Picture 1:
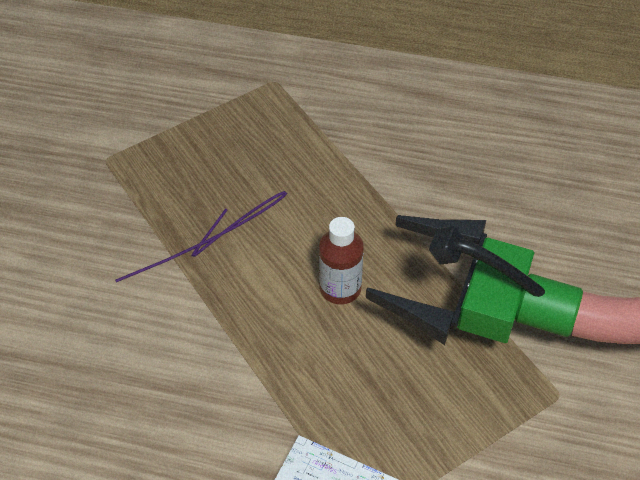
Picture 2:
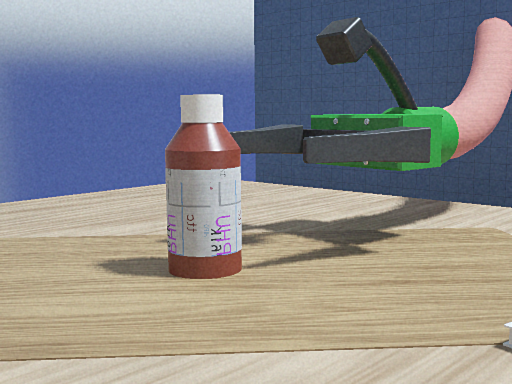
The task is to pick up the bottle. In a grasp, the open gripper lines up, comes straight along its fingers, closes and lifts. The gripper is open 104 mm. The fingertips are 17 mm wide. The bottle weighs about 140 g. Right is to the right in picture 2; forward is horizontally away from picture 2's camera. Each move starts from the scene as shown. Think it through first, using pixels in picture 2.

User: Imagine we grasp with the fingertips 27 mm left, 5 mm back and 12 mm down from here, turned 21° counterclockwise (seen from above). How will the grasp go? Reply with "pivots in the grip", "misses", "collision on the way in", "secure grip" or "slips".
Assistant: Open fingertips: [159, 161] and [280, 166]
Their height above the table: 71 mm
Way in: clear.
Between the pads: nothing. They close 2 mm short of it.
Answer: misses

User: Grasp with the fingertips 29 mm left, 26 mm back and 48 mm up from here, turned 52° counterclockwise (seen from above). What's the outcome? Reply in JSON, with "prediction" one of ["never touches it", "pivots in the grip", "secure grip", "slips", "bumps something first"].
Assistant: Open fingertips: [131, 79] and [285, 78]
Their height above the table: 130 mm
Way in: clear.
Between the pads: nothing. They close 2 mm to the side of it.
Answer: {"prediction": "never touches it"}
